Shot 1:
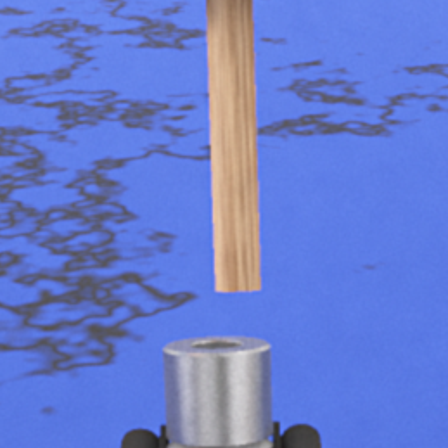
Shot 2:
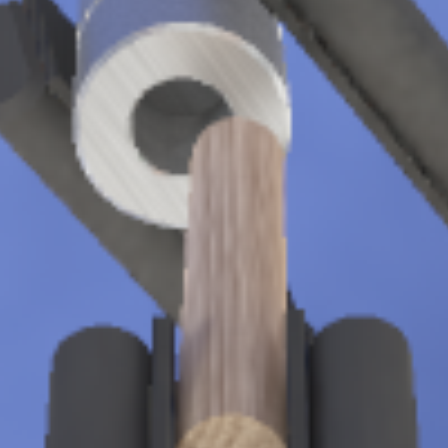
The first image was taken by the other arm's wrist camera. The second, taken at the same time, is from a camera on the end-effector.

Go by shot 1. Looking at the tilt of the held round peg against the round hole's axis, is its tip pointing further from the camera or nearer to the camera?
nearer

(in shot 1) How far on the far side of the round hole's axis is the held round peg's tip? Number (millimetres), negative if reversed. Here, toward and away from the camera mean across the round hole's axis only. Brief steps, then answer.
Shot 1: tip at (238, 290), round hole at (216, 344)
Shot 2: tip at (237, 161), round hole at (182, 128)
Let g be the gap along the axis, d the offset away from shot 1's camera, and s the offset to the right in shot 1
s ≈ 3.0 mm
In shot 1 it looks 6.7 mm out along the axis: 0.99 g + 0.16 d = 6.7
In shot 2 it looks 2.2 mm out along the axis: 0.36 g - 0.78 d - 0.52 s = 2.2
Solving: g = 7.0 mm, d = -1.6 mm
Answer: -1.6

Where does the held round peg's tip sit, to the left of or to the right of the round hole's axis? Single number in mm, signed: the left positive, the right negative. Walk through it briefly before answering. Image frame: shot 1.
Tip at (238, 290), round hole at (216, 344)
Gap along the axis ≈ 7.0 mm
Pushed straight in, it lands at (239, 345)
Its miss has a component of 23.3 px to the right
Scale that way ≈ 7.82 px/mm
Offset = 23.3 / 7.82 = 3.0 mm
Answer: -3.0
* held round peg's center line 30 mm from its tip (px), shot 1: (230, 42)
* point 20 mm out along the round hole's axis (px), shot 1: (211, 185)
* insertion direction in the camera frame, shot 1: [0.03, 0.97, 0.25]
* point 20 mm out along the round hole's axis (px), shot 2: (187, 250)
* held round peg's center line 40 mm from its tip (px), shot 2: (232, 410)
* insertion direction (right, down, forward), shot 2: [-0.03, -0.44, 0.90]
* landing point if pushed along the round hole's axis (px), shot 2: (234, 121)
